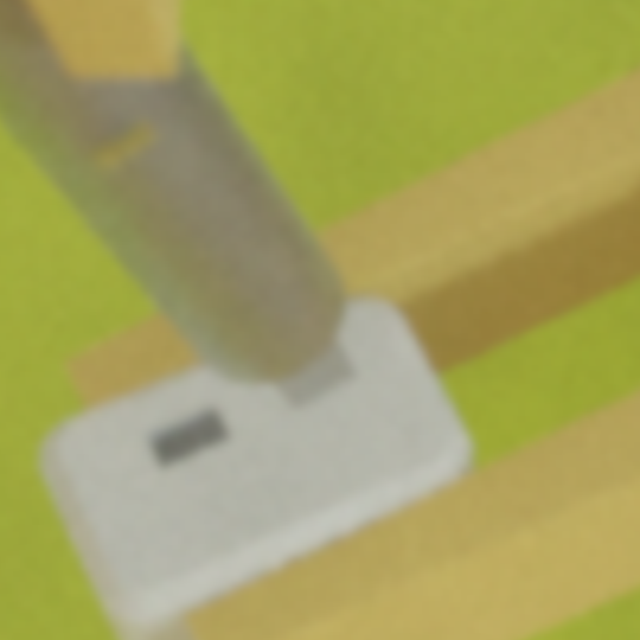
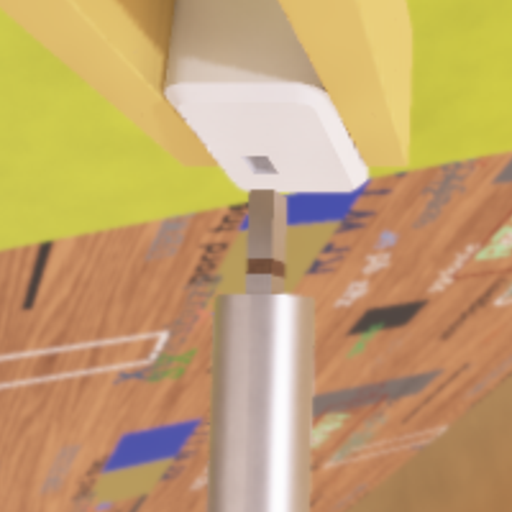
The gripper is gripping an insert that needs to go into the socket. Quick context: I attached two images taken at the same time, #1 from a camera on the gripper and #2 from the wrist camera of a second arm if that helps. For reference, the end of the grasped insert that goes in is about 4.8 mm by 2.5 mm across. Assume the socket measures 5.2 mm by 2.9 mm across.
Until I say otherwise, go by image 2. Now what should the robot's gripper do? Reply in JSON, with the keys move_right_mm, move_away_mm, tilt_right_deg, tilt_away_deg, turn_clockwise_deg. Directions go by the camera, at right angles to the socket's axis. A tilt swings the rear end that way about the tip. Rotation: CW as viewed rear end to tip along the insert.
{"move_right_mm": -1.1, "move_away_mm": 9.5, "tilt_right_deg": -3, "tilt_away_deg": -11, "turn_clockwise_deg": 1}

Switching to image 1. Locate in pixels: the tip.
[319, 379]

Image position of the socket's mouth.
[188, 436]

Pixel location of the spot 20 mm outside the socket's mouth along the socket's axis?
[137, 285]

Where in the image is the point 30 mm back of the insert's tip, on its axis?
[157, 165]

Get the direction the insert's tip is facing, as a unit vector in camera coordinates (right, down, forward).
[0.17, 0.39, 0.91]

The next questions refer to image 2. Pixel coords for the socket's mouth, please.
[260, 165]

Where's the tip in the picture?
[268, 193]

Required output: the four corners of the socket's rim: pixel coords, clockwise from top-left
[240, 155], [267, 155], [279, 174], [253, 174]

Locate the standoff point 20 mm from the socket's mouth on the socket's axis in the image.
[245, 338]

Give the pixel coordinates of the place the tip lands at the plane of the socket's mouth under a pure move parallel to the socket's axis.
[273, 132]

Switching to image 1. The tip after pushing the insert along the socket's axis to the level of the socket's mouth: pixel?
[330, 427]
